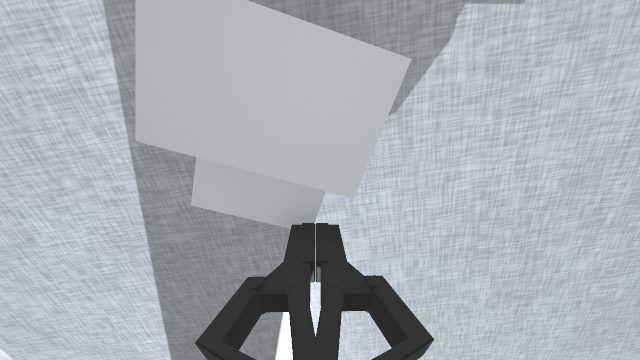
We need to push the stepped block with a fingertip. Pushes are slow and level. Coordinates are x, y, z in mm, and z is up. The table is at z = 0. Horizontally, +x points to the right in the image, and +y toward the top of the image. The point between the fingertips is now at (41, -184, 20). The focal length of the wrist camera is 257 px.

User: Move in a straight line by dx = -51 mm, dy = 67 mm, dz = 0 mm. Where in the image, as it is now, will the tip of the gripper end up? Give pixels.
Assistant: (175, 87)

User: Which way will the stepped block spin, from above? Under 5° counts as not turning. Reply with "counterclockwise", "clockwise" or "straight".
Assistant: clockwise
